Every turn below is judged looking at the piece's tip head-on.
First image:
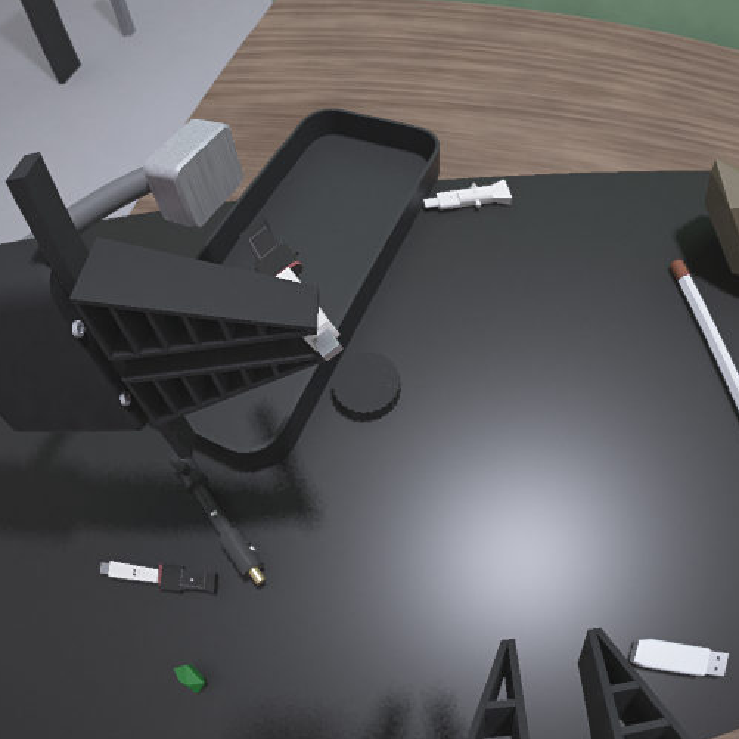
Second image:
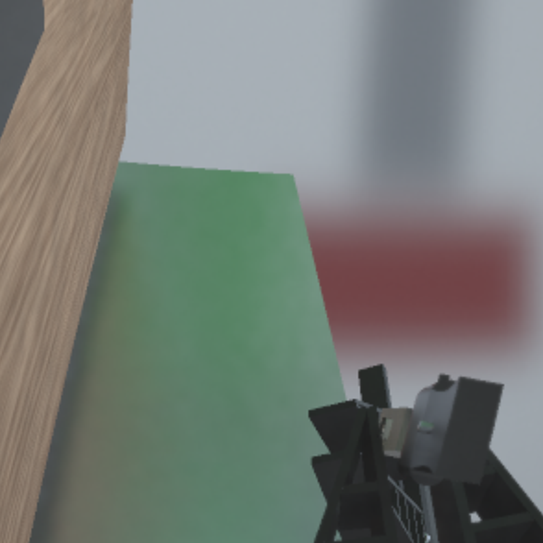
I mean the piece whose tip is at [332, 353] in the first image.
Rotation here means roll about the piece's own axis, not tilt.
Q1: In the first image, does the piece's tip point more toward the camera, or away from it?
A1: toward
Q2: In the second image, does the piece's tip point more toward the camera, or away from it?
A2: away
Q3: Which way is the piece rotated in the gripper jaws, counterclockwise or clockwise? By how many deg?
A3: 20° counterclockwise
